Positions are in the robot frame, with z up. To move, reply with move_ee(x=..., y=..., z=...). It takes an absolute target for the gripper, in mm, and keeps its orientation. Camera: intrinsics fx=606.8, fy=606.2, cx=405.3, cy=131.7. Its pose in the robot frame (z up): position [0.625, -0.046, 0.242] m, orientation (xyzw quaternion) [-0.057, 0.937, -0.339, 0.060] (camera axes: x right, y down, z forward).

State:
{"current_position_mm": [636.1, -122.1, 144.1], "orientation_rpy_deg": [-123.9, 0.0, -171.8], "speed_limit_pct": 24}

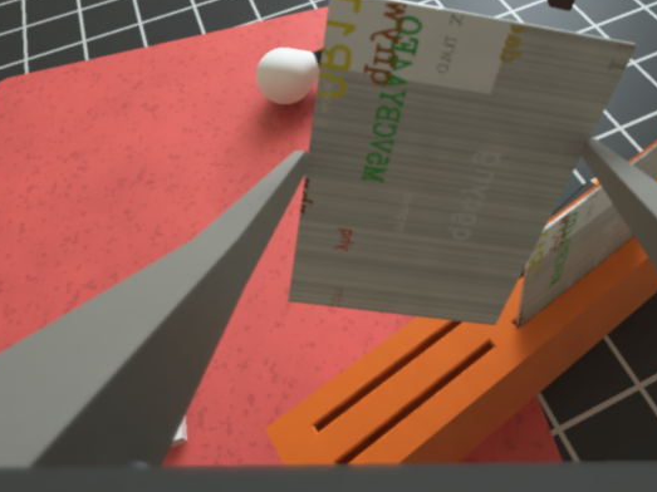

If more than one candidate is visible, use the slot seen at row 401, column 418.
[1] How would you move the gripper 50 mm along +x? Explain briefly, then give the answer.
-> Now at [636.1, -122.1, 144.1]
Move by [50.0, 0.0, 0.0]
x: 636.1 + 50.0 = 686.1
y: -122.1 + 0.0 = -122.1
z: 144.1 + 0.0 = 144.1
So: move_ee(x=686.1, y=-122.1, z=144.1)
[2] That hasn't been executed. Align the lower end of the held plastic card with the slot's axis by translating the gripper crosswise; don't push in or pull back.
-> move_ee(x=630.2, y=-111.1, z=144.1)
